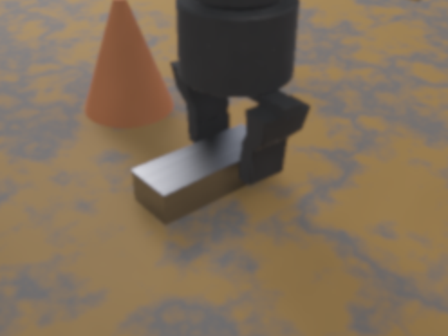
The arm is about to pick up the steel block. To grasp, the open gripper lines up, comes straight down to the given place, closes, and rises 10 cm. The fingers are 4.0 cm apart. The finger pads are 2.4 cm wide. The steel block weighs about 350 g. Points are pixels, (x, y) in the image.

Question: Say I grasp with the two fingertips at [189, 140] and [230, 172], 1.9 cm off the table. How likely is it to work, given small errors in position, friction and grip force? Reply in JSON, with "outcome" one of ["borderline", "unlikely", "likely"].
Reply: {"outcome": "borderline"}
